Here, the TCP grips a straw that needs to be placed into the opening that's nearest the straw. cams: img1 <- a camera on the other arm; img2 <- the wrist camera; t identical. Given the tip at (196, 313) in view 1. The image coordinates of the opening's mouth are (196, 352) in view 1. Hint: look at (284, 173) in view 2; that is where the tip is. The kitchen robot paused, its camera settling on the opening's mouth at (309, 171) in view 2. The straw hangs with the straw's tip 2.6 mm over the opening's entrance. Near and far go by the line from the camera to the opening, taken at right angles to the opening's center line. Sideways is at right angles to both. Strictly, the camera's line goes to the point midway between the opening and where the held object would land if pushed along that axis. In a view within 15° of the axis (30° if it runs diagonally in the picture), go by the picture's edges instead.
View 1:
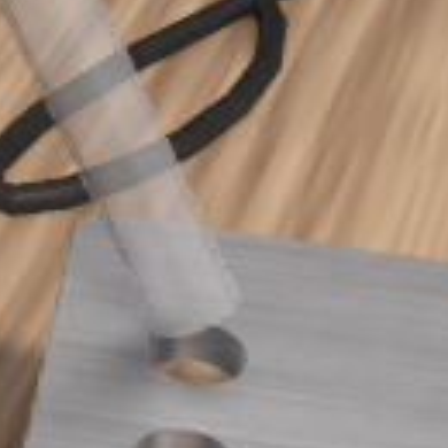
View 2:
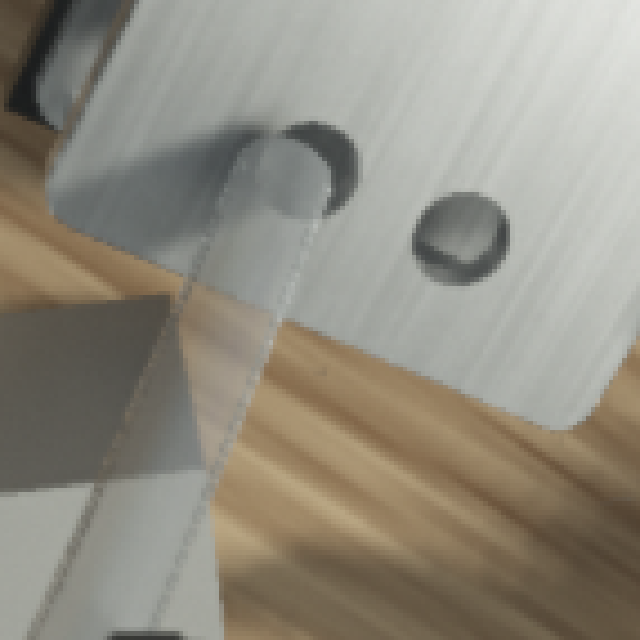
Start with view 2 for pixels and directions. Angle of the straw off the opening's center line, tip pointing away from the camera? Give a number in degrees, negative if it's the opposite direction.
-14

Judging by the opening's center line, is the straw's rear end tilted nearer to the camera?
No

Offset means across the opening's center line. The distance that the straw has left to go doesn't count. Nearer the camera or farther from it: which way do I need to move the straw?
Farther from it.

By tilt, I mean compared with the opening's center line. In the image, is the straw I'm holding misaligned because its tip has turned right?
Yes

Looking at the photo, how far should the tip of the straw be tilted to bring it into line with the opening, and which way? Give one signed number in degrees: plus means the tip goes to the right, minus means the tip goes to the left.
-29°
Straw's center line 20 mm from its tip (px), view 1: (116, 142)
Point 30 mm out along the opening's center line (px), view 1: (233, 98)
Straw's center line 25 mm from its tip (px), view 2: (207, 363)
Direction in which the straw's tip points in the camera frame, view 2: [0.37, -0.68, 0.63]
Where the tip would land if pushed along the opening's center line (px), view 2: (280, 164)
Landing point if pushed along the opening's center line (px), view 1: (193, 334)
